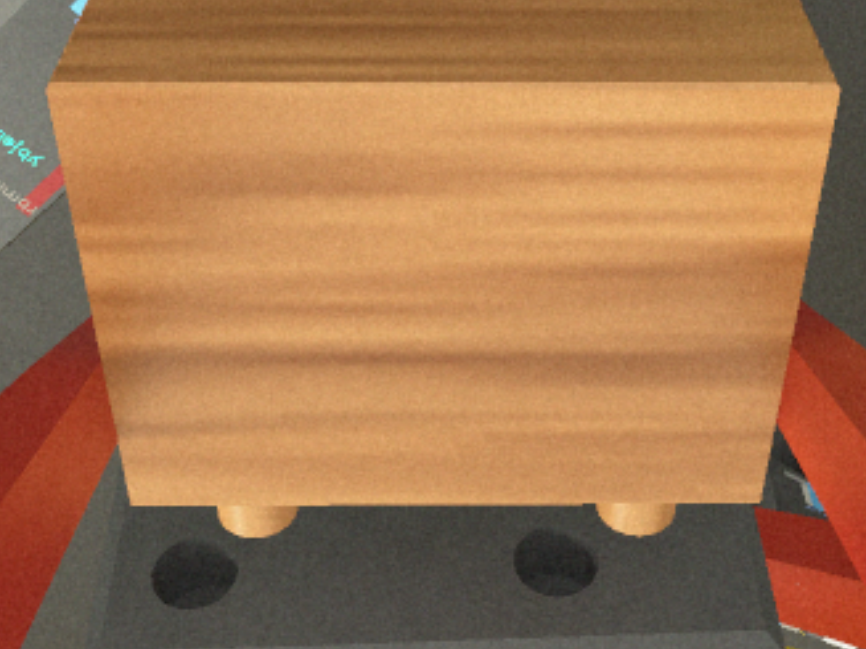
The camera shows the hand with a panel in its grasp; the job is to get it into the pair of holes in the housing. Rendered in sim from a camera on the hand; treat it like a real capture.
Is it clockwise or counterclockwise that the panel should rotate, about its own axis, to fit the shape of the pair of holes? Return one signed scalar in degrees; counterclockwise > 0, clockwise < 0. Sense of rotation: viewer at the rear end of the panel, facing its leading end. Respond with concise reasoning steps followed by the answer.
Across its leading end, its midline runs from [220, 511] to [672, 509]
Matched to the pair of holes, that would run from [220, 515] to [672, 505]
So it's rolled about 1° clockwise
Final answer: 1

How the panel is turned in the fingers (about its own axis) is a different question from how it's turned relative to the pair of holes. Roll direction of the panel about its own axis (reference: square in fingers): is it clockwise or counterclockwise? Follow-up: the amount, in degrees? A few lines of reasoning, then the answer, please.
Across its leading end, its midline runs from [220, 511] to [672, 509]
Square in the fingers, that would run from [220, 515] to [672, 506]
So it's rolled about 1° clockwise
Final answer: Clockwise, 1°

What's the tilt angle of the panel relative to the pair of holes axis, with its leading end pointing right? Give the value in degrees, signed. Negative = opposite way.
-1

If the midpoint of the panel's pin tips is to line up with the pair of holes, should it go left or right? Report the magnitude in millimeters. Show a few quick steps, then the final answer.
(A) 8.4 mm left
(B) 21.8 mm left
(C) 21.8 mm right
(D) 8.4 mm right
Leading end at [447, 510], pair of holes at [375, 566]
Gap along the axis ≈ 9.9 mm
Pushed straight in, it lands at [449, 563]
Its miss has a component of 73.3 px right
Scale that way ≈ 8.72 px/mm
Offset = 73.3 / 8.72 = 8.4 mm
Final answer: A

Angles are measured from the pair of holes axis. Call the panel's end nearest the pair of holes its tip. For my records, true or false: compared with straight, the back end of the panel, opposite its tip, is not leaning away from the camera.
False
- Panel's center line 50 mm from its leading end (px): [446, 119]
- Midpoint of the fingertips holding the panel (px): [446, 335]
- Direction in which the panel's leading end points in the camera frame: [-0.01, 0.80, 0.60]
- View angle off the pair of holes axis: 35°
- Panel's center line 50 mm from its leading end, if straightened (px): [436, 152]
